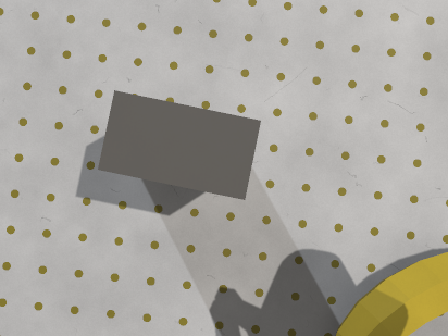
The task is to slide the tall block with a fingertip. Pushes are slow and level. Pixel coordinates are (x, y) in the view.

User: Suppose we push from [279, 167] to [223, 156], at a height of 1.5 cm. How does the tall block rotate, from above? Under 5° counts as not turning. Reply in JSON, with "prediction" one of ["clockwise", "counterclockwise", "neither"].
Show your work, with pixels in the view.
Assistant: In the view, it goes mostly left.
The center of mass is at [181, 146].
The push's line passes through the center of mass.
Pushing left, through the center of mass, slides it with almost no turn.
Answer: {"prediction": "neither"}
